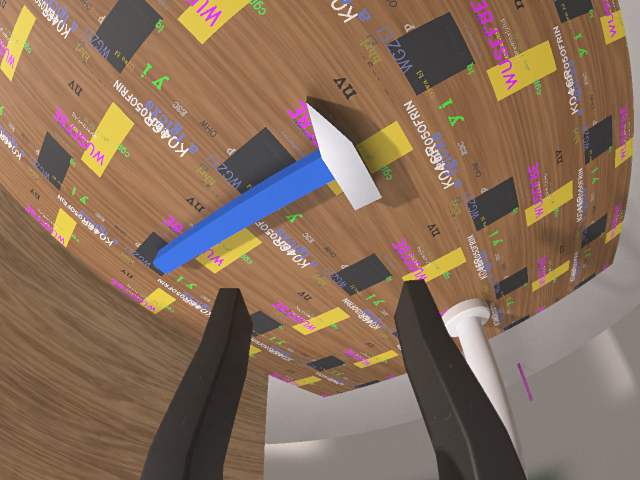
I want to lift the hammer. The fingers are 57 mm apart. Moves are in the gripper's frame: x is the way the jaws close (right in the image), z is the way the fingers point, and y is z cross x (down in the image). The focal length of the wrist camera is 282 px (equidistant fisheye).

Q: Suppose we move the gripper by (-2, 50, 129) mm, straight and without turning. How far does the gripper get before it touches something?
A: All the way
